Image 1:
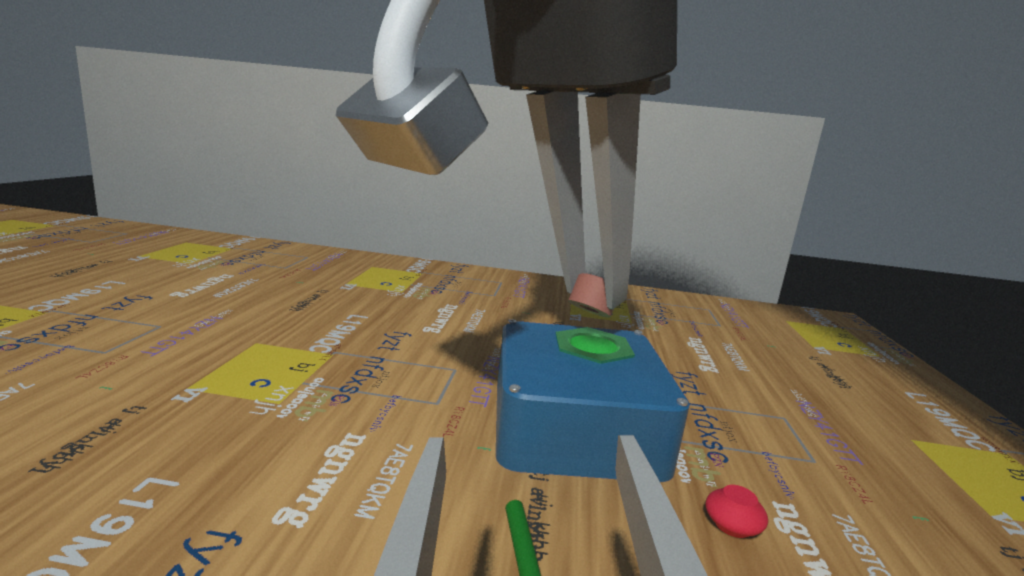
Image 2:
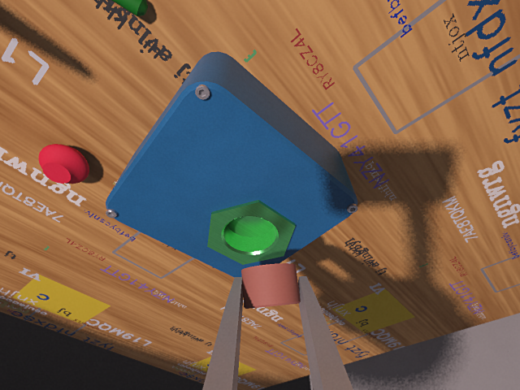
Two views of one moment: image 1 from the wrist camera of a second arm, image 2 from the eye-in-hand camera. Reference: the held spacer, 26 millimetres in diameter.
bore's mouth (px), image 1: (593, 342)
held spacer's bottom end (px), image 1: (589, 308)
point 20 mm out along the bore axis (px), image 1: (599, 309)
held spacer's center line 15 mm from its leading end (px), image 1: (598, 285)
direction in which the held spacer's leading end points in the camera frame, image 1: [-0.38, 0.92, -0.13]
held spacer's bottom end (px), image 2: (268, 267)
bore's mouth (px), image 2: (249, 236)
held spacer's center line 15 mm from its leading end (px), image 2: (271, 301)
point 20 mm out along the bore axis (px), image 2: (248, 269)
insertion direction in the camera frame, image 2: [0.00, -0.64, 0.76]
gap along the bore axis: 16.9 mm
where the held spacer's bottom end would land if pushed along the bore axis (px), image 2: (267, 240)
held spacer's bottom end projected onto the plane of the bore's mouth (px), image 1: (585, 336)

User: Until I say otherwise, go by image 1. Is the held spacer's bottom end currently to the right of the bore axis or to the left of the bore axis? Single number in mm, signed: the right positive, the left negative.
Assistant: -5.4

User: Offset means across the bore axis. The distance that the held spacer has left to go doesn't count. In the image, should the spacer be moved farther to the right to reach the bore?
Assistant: Yes

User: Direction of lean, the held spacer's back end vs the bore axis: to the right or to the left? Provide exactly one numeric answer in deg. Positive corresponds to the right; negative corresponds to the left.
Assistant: 12

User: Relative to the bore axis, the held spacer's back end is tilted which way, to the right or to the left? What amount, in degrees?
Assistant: right, 12°

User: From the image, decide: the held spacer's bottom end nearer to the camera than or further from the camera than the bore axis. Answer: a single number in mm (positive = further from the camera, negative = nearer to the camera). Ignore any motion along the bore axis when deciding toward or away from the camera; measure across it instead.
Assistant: 8.1

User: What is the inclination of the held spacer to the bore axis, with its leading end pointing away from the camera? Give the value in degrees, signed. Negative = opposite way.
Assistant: -27

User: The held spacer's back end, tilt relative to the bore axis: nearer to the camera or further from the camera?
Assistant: further

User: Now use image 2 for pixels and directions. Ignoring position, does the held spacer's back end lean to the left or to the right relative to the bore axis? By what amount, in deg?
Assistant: right, 6°

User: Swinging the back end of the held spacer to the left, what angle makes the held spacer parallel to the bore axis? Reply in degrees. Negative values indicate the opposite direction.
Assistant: 6
